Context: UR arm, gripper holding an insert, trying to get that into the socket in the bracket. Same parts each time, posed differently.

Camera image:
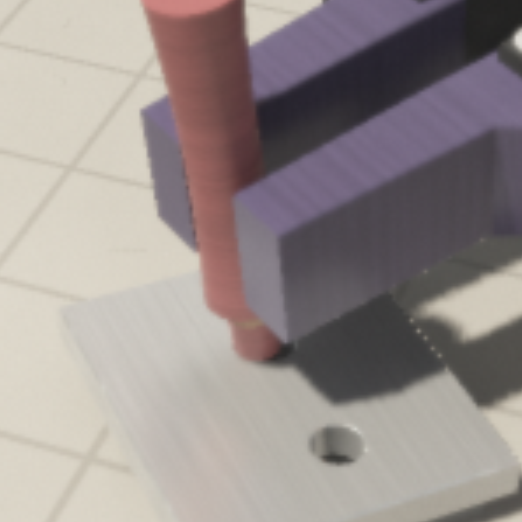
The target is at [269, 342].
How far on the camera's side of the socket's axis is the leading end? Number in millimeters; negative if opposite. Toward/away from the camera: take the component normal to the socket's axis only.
+1.2
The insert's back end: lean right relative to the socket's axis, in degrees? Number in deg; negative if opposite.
-8.8
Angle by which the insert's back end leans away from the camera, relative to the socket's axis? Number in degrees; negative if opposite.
-3.3
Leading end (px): [257, 343]
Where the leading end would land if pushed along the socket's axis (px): [257, 347]
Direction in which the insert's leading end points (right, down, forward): [0.13, 0.69, 0.71]

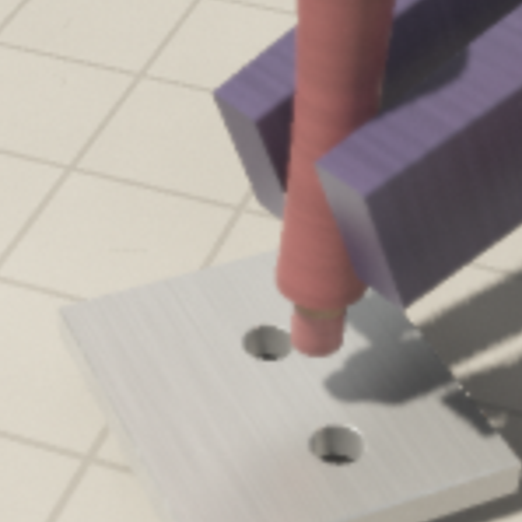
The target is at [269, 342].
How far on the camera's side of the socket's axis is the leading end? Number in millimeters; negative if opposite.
+10.2
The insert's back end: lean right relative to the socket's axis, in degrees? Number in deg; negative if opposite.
+0.9
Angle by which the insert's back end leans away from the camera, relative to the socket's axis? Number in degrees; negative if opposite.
+0.4
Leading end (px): [316, 340]
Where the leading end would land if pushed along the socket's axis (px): [312, 396]
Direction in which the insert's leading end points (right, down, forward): [-0.04, 0.74, 0.68]

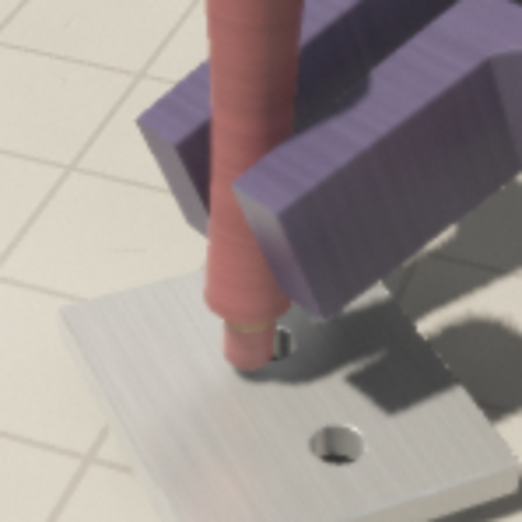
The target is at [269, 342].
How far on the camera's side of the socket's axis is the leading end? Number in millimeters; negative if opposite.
+5.6
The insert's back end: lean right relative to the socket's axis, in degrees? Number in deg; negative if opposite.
-0.4
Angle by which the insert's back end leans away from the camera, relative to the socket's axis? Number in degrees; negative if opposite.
+0.5
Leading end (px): [247, 353]
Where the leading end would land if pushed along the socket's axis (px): [247, 369]
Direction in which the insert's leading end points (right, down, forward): [-0.01, 0.74, 0.68]

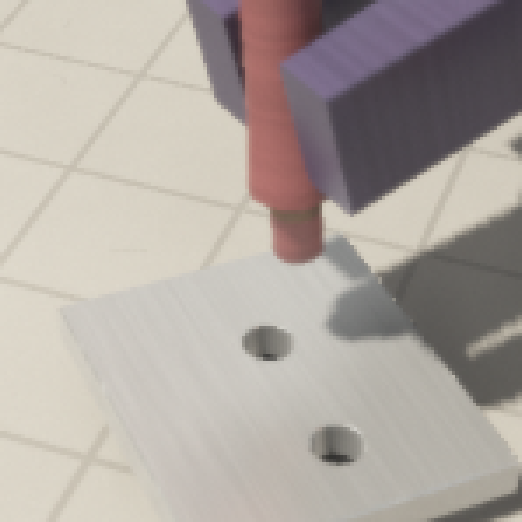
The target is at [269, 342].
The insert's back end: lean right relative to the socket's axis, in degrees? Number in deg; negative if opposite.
-5.9
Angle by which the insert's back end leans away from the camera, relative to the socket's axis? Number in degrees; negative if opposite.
+3.6
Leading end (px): [298, 249]
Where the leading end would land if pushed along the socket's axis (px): [293, 342]
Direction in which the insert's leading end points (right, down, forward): [0.08, 0.77, 0.63]

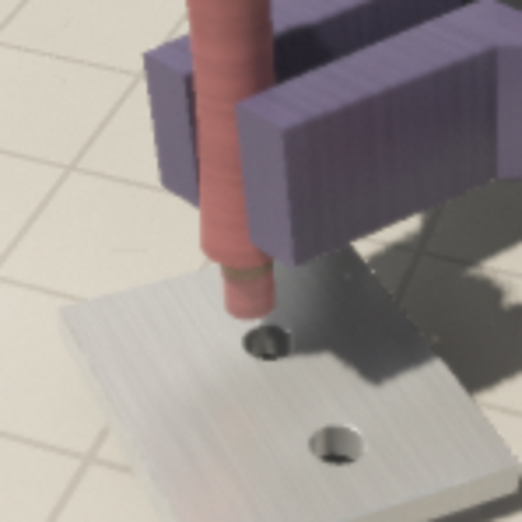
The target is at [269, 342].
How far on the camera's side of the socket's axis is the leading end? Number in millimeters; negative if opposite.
+2.2
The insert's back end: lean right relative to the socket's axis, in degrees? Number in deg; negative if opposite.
-4.5
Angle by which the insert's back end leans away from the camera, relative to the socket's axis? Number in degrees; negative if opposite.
+5.5
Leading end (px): [249, 306]
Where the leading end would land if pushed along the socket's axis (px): [248, 352]
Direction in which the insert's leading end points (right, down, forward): [0.06, 0.79, 0.61]

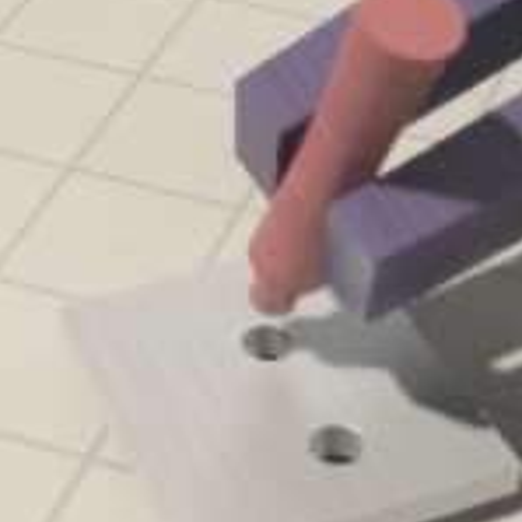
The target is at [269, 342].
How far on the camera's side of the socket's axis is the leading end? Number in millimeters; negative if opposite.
-0.1
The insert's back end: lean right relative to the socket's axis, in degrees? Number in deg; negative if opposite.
+13.6
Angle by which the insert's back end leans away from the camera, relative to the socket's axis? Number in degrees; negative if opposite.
-16.9
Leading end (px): [271, 296]
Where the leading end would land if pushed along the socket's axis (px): [269, 341]
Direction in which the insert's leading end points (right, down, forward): [-0.24, 0.48, 0.84]
